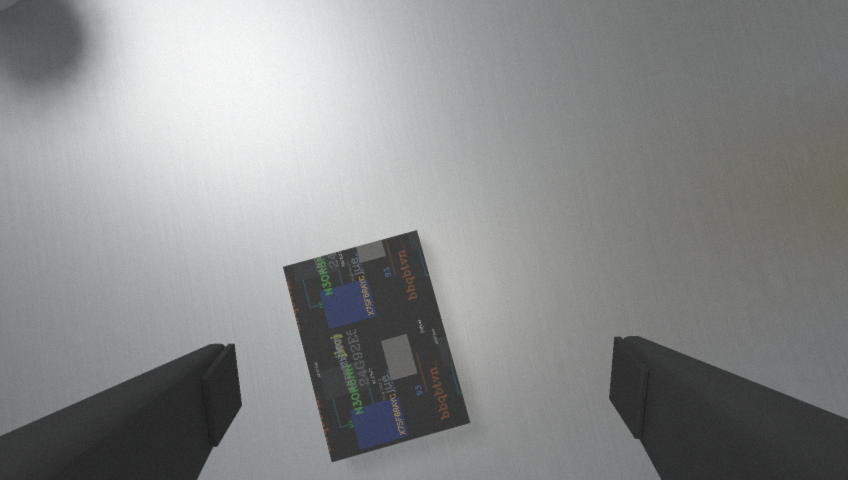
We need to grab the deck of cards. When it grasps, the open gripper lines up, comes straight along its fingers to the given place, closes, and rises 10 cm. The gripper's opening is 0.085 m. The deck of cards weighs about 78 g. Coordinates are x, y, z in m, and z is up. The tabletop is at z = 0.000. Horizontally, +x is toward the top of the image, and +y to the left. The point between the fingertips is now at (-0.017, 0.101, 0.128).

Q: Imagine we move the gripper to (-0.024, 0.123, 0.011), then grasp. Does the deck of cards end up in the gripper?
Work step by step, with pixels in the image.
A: Open fingertips: (284, 347) and (470, 343)
Their height above the table: 0.011 m
Way in: clear.
The fingers overlap it by 0.010 m from their tips.
Width at the pads: 0.068 m
Once gripped, the pads press on it about 15° from head-on.
Weight: about 78 g
Center of mass: (377, 341)
The pads can hold that.
Answer: Yes.
